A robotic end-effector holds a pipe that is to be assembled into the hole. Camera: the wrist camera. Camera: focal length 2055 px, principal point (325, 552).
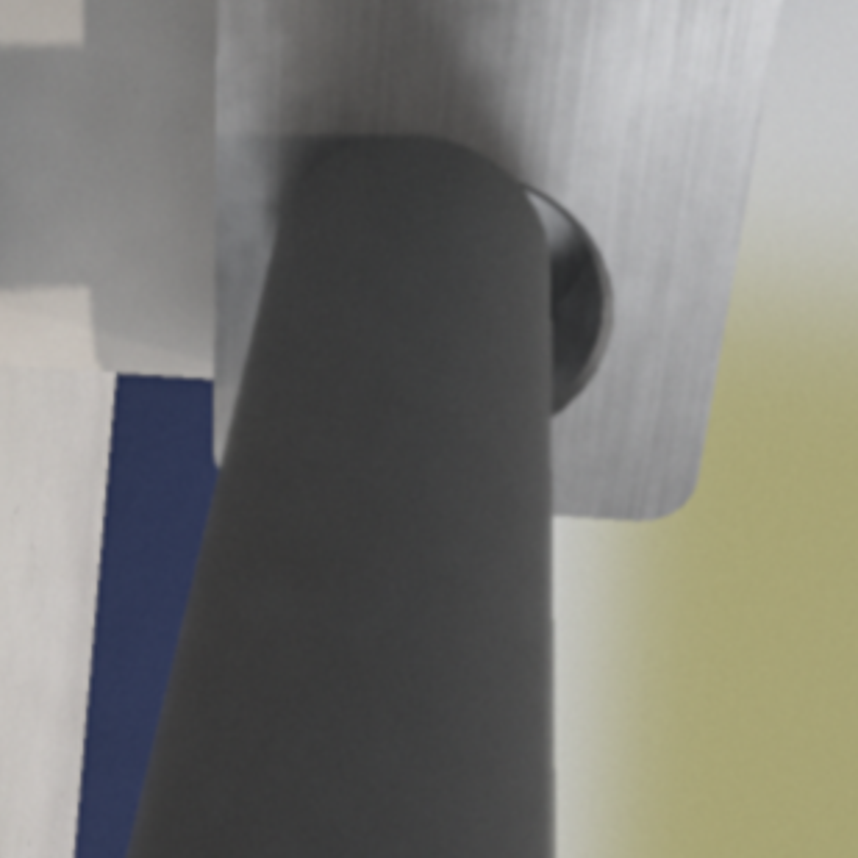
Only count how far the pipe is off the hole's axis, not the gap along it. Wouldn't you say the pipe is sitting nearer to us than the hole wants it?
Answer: Yes
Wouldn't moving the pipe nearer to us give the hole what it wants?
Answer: No
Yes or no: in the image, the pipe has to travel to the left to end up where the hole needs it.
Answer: No
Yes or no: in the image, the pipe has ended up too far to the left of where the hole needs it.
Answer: Yes
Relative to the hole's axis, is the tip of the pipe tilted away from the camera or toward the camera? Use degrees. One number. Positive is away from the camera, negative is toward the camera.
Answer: 1
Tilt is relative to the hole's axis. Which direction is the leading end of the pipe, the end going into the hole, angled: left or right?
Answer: right
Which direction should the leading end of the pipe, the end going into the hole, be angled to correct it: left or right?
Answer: left
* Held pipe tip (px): (410, 265)
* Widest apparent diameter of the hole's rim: 294 px
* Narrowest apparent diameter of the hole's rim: 257 px
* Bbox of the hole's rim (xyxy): [310, 180, 604, 438]
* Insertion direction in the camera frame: [0.06, -0.58, 0.81]
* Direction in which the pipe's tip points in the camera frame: [0.09, -0.57, 0.82]
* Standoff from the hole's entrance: 0.6 mm
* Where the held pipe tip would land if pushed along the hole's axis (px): (411, 262)
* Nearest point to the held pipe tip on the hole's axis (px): (455, 317)
